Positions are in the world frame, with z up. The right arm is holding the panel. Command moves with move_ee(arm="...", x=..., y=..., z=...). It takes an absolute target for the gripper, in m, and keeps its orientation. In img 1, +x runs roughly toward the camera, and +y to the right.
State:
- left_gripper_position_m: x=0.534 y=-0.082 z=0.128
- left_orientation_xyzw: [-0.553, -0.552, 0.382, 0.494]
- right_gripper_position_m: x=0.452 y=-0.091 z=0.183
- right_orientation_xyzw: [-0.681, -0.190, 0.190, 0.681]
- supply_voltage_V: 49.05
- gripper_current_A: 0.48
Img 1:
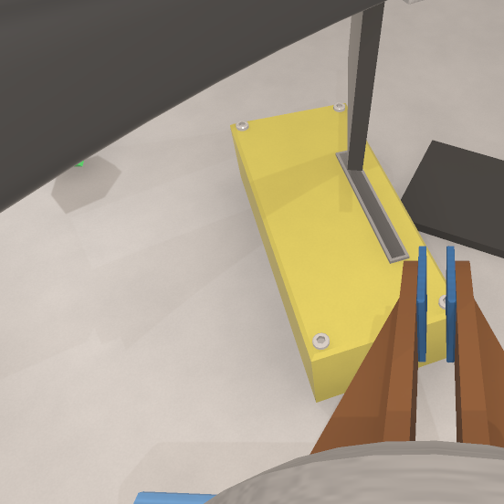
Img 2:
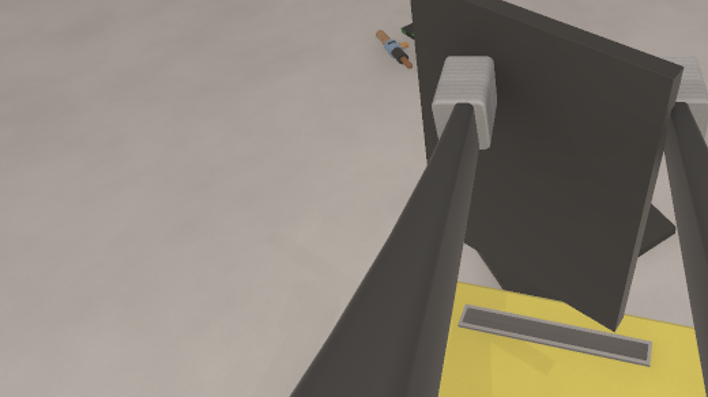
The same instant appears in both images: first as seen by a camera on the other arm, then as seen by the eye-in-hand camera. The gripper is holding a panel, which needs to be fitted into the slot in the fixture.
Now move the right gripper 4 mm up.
move_ee(arm="right", x=0.452, y=-0.091, z=0.187)
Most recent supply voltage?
49.05 V
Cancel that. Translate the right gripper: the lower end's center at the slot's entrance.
move_ee(arm="right", x=0.458, y=-0.084, z=0.138)
